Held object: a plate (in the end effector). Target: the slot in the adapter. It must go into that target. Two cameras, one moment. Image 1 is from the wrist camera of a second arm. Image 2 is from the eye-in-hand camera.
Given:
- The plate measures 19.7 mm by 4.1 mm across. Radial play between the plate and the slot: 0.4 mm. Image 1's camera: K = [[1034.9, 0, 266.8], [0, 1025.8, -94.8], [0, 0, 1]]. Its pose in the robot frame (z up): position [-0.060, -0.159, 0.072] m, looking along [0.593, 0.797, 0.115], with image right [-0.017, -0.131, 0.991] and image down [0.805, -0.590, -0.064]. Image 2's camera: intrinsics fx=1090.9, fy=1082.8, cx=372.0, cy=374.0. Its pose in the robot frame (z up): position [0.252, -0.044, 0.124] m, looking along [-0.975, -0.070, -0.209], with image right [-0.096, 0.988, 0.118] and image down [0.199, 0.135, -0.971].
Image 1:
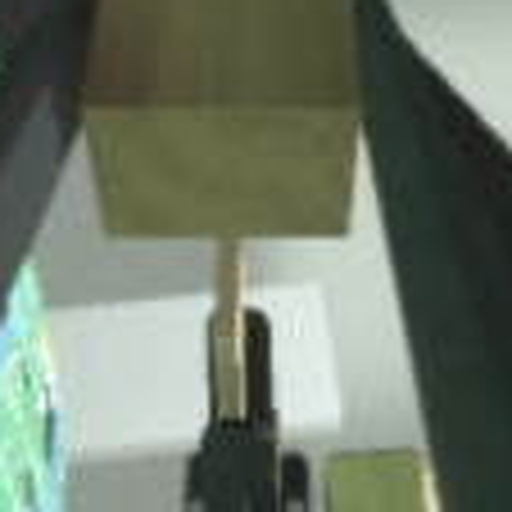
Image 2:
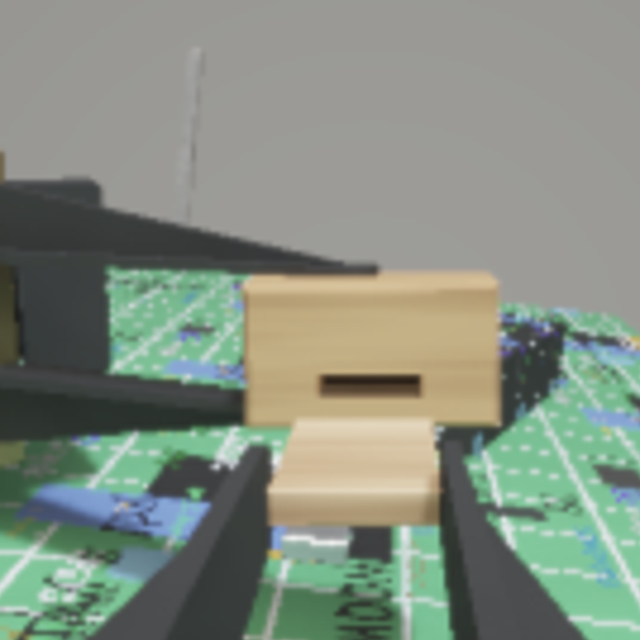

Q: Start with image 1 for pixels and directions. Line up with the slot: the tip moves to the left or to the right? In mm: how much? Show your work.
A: Tip at [227, 282], slot at [189, 81]
Gap along the axis ≈ 54.3 mm
Pushed straight in, it lands at [217, 79]
Its miss has a component of 28.0 px to the right
Scale that way ≈ 7.34 px/mm
Offset = 28.0 / 7.34 = 3.8 mm
So: left, 3.8 mm
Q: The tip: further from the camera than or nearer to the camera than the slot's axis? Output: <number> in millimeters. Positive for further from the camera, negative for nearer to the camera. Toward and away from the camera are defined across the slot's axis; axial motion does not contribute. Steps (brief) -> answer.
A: Tip at [227, 282], slot at [189, 81]
Gap along the axis ≈ 54.3 mm
Pushed straight in, it lands at [217, 79]
Its miss has a component of 0.6 px further from the camera
Scale that way ≈ 5.67 px/mm
Offset = 0.6 / 5.67 = 0.1 mm
So: 0.1
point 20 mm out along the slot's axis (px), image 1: [196, 167]
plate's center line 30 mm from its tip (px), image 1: [230, 363]
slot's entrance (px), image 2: [369, 386]
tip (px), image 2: [364, 432]
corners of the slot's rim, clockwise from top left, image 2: [317, 374], [421, 374], [421, 398], [317, 399]
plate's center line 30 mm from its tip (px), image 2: [356, 491]
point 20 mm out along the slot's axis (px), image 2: [367, 408]
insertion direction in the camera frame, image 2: [0.02, -0.18, 0.98]
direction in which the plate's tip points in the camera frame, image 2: [0.02, -0.19, 0.98]
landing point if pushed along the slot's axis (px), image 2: [371, 367]
